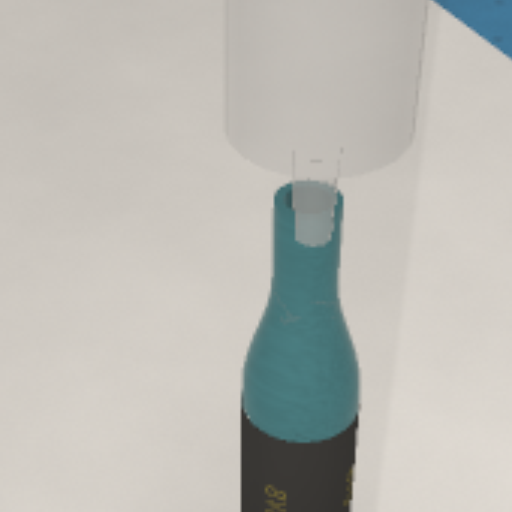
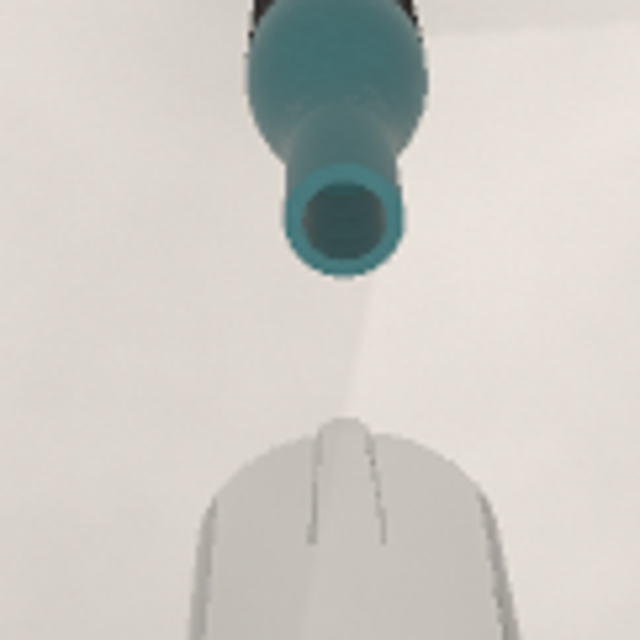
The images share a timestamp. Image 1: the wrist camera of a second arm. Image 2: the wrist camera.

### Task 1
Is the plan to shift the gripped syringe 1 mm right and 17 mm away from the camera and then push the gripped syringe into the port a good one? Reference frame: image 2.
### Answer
No. That move goes the wrong way. Move the gripped syringe 1 mm right and 17 mm toward the camera. Then push it straight in.
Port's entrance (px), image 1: x=308, y=199
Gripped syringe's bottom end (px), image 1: x=312, y=235
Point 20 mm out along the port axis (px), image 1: x=313, y=78
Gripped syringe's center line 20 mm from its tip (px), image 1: x=319, y=102
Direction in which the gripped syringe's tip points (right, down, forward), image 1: [0.06, 0.79, 0.61]
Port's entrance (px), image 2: x=344, y=221
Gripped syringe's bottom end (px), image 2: x=343, y=440
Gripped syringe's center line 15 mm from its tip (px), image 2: x=348, y=545
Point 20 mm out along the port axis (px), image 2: x=350, y=336
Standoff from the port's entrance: 7 mm
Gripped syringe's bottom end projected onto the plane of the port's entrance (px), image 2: x=342, y=400
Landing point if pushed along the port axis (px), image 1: x=311, y=274
